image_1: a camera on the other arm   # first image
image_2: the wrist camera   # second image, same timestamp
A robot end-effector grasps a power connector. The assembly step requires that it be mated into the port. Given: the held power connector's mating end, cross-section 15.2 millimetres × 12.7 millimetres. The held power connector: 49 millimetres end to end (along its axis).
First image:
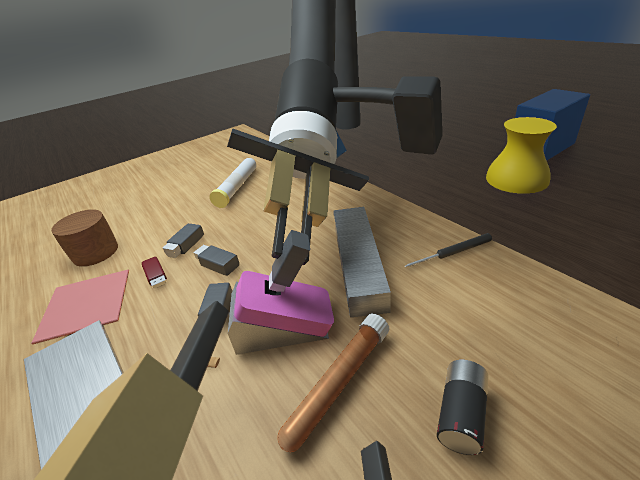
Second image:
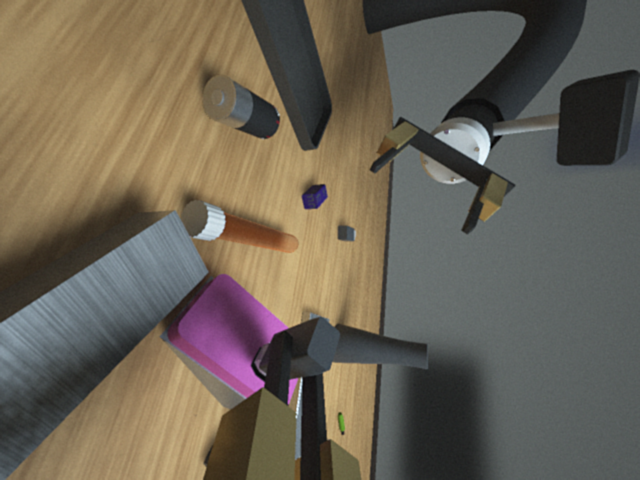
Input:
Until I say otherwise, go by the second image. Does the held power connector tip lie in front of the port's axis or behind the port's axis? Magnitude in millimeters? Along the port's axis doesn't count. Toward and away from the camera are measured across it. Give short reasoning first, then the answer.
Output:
The second image: leading end at (266, 359), port at (263, 362)
The first image: leading end at (276, 285), port at (272, 288)
Let g be the gap along the axis, d the offset away from the second image's camera, and s the offset downward in the second image
s ≈ -1.2 mm
In the second image it looks 1.9 mm out along the axis: 0.57 g + 0.82 d + 0.01 s = 1.9
In the first image it looks 3.5 mm out along the axis: 0.77 g - 0.55 d + 0.33 s = 3.5
Solving: g = 4.5 mm, d = -0.8 mm
Answer: in front, 0.8 mm

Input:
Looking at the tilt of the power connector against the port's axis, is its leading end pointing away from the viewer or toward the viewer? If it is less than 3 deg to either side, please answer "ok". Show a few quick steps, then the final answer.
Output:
Leading end at (266, 359)
30 mm back along its center line: (299, 350)
If it were straight, that would be at (301, 352)
The difference has a component of 1.6 px toward the viewer
At about 1.51 px/mm, that's 1.6 / 1.51 = 1.1 mm
Its tail end leans asin(1.1 / 30) = 2° that way, so its leading end points away from the viewer
Answer: ok

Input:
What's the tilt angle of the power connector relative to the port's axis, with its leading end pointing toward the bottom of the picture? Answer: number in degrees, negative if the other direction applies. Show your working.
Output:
Leading end at (266, 359)
30 mm back along its center line: (299, 350)
If it were straight, that would be at (301, 352)
The difference has a component of 2.5 px toward the top of the picture
At about 2.15 px/mm, that's 2.5 / 2.15 = 1.2 mm
Its tail end leans asin(1.2 / 30) = 2° that way, so its leading end points toward the bottom of the picture
Answer: 2

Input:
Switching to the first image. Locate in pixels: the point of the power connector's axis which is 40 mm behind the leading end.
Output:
(295, 248)

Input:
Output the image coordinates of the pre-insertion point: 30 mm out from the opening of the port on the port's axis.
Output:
(285, 260)

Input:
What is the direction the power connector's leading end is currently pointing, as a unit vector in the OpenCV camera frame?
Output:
[-0.44, 0.76, 0.48]

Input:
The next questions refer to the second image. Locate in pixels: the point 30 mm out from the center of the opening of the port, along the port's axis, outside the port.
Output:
(297, 355)

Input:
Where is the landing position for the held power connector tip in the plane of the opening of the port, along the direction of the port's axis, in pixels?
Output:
(262, 360)

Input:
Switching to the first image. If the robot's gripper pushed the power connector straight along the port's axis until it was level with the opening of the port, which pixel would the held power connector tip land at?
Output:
(274, 289)

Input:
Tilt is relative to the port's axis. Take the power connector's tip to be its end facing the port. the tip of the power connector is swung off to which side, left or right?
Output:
left
